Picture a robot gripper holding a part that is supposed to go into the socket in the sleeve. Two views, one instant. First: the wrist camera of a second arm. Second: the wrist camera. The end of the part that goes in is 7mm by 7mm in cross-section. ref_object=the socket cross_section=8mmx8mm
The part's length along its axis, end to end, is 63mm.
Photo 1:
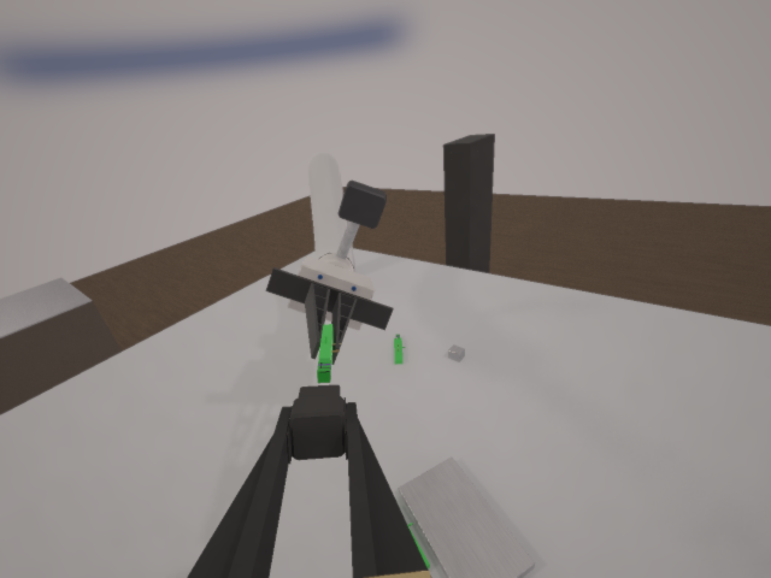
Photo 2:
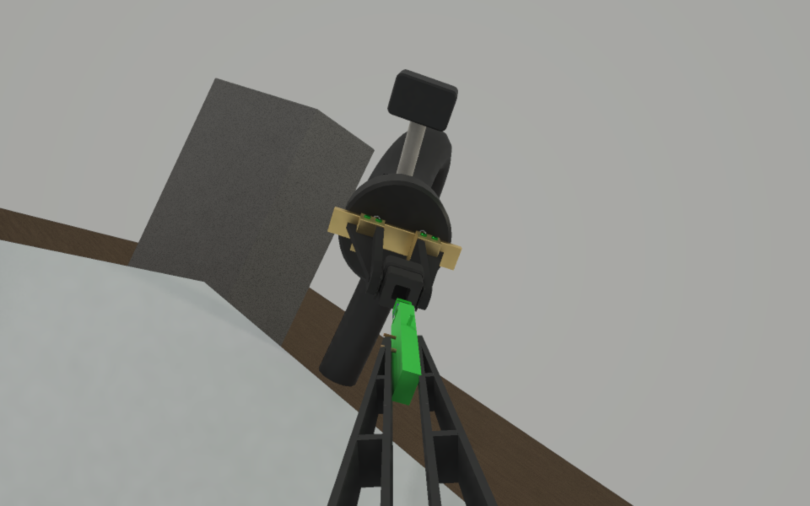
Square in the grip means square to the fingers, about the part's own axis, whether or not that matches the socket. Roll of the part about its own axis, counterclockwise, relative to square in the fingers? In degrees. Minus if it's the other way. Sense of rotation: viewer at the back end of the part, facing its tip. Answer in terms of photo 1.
-21
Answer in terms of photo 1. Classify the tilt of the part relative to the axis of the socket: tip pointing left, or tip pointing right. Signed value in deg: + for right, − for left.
-1
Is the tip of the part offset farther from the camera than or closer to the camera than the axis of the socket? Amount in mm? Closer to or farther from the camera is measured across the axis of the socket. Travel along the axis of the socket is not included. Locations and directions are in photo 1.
Closer, 2.1 mm
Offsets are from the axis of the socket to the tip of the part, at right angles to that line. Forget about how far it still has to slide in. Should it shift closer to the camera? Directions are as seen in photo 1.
No
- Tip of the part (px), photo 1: (323, 377)
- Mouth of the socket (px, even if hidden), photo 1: (320, 402)
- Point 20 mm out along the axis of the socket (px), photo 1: (322, 380)
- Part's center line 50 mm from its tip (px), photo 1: (327, 339)
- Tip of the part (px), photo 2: (401, 306)
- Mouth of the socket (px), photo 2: (400, 293)
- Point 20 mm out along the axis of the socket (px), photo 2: (402, 311)
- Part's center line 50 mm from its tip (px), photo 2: (404, 366)
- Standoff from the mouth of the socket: 19.9 mm
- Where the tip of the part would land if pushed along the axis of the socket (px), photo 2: (400, 289)
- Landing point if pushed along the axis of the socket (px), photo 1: (322, 398)
